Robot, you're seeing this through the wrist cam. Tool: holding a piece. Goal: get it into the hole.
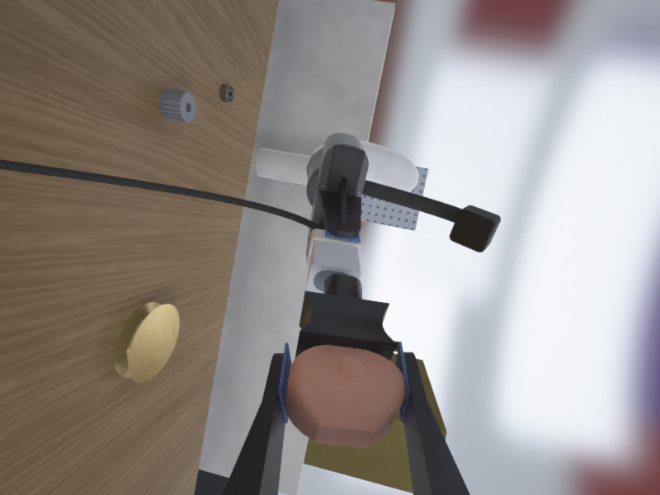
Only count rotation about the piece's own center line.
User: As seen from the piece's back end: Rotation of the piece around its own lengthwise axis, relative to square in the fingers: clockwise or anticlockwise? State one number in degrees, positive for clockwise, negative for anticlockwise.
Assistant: +12
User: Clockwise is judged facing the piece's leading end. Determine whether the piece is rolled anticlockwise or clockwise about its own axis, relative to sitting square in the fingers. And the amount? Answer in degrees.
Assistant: 12° anticlockwise
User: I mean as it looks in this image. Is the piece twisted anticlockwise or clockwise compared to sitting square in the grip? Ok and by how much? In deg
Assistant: 12° clockwise
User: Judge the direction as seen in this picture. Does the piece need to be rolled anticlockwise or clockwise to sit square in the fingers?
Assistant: Anticlockwise
